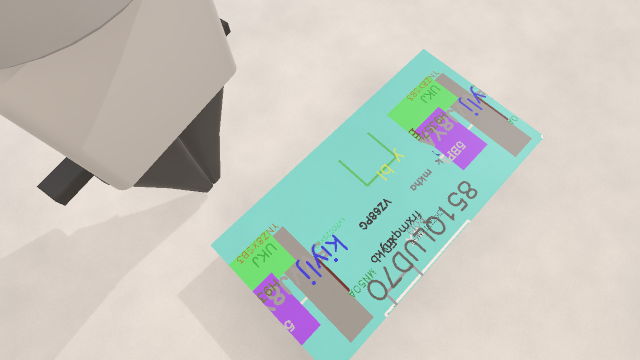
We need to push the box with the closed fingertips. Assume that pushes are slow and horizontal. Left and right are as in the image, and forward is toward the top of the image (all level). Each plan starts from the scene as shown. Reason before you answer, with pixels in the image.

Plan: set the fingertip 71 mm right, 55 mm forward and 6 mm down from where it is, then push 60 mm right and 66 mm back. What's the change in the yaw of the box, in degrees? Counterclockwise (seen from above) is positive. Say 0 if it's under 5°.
Center of mass: (380, 198)
Path: (332, 103) to (438, 202)
Looking along the push, its line passes 26 mm left of the center of mass.
Pushing on the left turns it clockwise.
Answer: -34

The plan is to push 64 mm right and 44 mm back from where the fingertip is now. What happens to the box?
Center of mass: (380, 198)
Path: (209, 181) to (322, 259)
Looking along the push, its line passes 45 mm right of the center of mass.
Pushing on the right turns it counterclockwise.
Answer: It slides, and turns counterclockwise by about 25° (seen from above).

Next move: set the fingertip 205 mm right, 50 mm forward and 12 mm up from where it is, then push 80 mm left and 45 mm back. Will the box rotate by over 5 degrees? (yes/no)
Center of mass: (380, 198)
Path: (563, 91) to (433, 164)
The line of the push goes through the center of mass.
That leaves almost no lever to turn it.
Answer: no
